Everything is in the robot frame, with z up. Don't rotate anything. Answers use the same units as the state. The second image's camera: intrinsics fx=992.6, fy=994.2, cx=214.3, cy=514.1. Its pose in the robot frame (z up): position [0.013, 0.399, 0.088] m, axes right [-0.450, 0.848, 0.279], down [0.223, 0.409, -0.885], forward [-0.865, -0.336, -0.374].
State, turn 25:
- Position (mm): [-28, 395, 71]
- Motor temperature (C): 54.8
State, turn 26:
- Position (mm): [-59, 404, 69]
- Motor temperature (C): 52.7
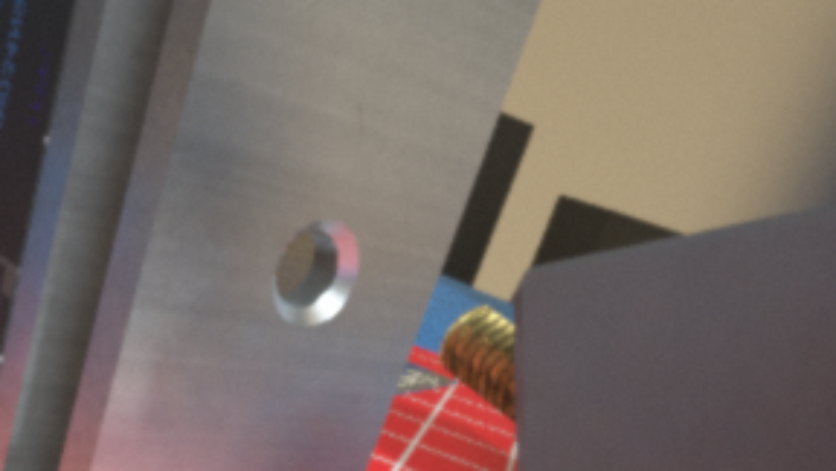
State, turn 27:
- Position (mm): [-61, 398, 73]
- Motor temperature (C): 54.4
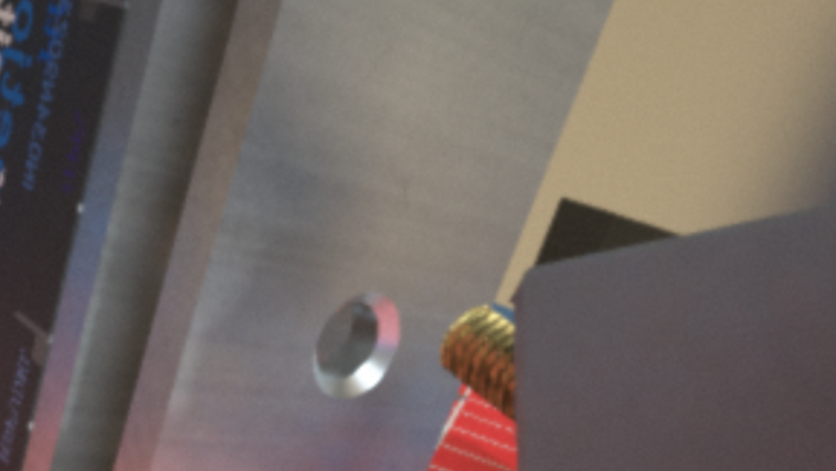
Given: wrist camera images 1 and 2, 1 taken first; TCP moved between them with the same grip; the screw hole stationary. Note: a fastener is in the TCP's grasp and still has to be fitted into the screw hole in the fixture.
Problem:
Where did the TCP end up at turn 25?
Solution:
[-28, 395, 71]
